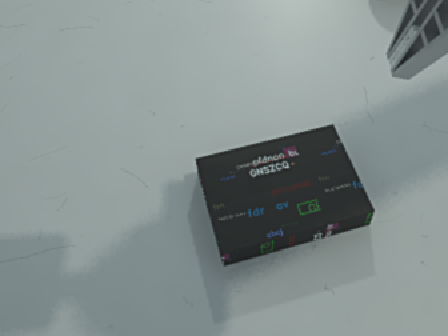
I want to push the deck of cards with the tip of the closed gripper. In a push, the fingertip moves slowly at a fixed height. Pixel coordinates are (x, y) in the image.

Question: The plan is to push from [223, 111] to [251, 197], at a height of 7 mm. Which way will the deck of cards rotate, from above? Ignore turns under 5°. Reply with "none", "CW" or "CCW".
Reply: CCW
